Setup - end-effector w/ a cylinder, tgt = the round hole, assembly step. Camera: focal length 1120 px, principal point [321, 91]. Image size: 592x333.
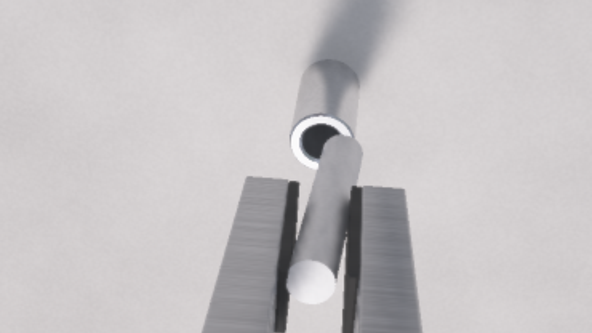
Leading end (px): [342, 153]
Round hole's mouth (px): [321, 143]
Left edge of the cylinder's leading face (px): [322, 150]
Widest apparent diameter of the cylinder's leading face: 40 px
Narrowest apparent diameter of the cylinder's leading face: 36 px
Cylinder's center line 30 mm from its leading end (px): [319, 245]
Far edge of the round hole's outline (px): [319, 160]
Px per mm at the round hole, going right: 5.9
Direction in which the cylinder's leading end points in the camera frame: [0.12, -0.37, 0.92]
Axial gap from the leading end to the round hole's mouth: 9.2 mm
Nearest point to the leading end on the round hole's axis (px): [318, 171]
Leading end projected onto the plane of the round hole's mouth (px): [345, 125]
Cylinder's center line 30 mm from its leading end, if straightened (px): [331, 262]

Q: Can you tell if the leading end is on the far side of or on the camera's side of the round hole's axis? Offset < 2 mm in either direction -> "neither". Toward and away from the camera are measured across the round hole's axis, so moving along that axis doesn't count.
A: Camera's side

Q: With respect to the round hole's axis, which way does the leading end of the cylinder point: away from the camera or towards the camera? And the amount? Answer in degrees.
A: Away, 4 deg

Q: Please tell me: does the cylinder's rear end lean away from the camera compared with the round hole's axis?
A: No

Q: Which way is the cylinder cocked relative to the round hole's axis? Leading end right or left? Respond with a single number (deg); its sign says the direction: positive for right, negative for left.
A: 4

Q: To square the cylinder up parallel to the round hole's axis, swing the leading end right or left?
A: Left
